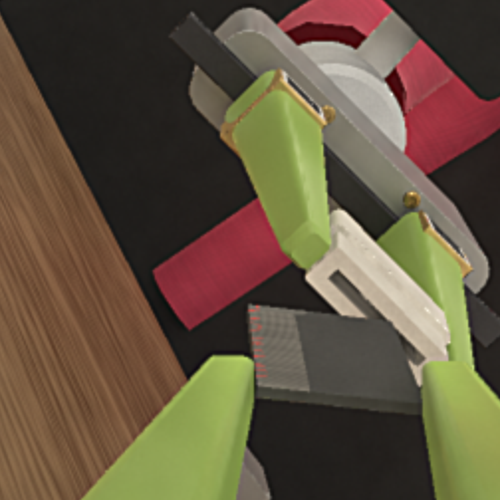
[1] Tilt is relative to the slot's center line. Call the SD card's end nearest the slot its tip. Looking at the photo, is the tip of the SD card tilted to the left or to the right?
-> To the left.
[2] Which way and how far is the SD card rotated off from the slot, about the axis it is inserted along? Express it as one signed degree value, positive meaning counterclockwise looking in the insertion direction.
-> +37°
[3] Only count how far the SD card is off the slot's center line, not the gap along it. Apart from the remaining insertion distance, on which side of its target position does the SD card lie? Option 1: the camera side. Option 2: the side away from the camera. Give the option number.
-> 1
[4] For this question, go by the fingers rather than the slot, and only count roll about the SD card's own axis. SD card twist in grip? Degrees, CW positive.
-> +8°
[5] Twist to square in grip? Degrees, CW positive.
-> -8°
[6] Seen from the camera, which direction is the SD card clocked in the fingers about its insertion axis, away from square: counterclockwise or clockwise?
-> clockwise
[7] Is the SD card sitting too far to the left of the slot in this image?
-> Yes
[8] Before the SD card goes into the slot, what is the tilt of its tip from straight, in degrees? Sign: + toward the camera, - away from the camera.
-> +5°
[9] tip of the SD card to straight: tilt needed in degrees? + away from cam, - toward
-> +5°
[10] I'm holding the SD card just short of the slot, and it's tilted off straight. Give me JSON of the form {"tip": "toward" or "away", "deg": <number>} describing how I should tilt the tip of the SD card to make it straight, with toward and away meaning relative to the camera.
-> {"tip": "away", "deg": 5}
